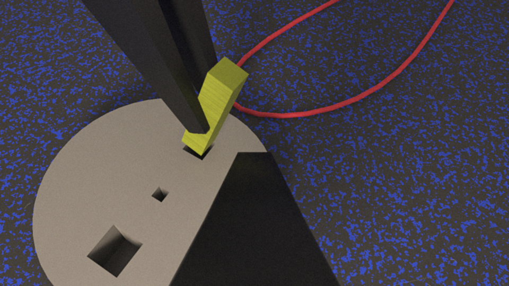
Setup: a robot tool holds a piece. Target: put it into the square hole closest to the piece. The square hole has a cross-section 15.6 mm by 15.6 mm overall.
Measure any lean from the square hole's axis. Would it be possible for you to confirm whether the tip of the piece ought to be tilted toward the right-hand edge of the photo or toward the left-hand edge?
It ought to be tilted toward the right-hand edge.
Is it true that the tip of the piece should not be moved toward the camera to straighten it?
No
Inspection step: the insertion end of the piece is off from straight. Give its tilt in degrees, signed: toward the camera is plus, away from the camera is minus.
-4°
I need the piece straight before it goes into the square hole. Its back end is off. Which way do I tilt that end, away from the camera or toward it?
Away from the camera.
